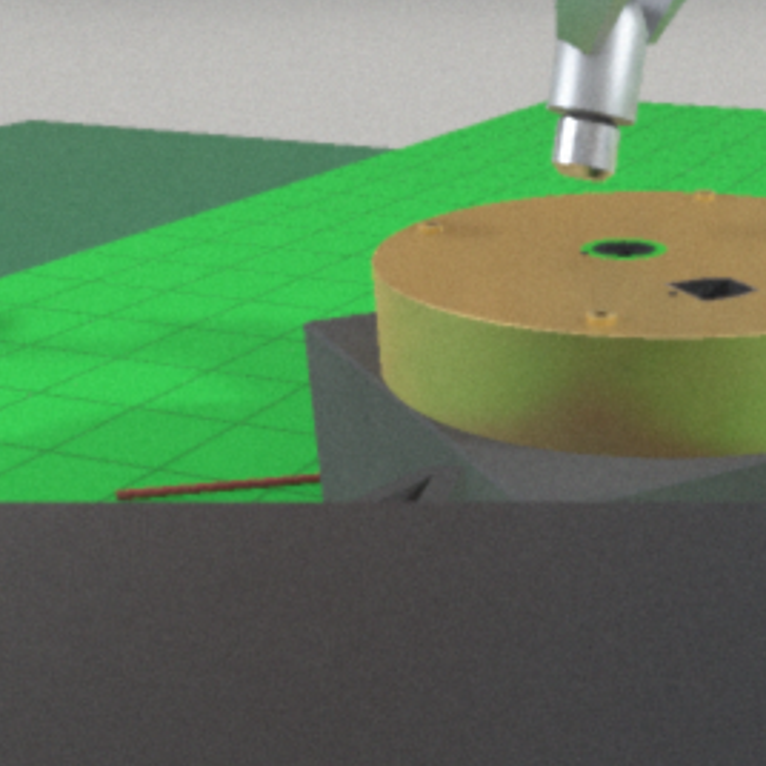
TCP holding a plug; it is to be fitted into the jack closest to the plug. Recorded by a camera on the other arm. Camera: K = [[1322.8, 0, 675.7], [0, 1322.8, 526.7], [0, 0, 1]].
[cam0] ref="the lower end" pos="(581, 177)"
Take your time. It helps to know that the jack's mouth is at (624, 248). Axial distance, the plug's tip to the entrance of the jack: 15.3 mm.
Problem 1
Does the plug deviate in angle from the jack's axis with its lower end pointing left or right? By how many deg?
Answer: left, 9°

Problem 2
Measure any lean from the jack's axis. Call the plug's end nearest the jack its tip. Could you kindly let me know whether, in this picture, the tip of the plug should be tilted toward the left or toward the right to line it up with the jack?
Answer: The tip should be tilted toward the right.

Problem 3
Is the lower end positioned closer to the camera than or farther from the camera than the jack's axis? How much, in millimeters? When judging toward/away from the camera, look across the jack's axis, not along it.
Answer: Hard to tell from this view: probably between 3 mm closer and 9 mm farther. I'd look again from closer, or from another side.

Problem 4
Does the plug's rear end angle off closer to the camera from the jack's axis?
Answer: no

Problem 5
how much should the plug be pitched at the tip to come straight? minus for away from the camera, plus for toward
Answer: -16°

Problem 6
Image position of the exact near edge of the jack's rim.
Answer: (624, 256)

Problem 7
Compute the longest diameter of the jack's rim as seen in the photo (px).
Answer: 64 px

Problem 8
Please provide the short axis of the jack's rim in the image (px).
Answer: 16 px

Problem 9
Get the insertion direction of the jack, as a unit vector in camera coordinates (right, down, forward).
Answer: [-0.01, 0.90, 0.43]

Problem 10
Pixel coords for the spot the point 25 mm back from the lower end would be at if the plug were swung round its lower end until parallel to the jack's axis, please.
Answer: (579, 64)

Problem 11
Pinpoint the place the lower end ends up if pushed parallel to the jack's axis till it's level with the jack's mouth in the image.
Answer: (582, 242)
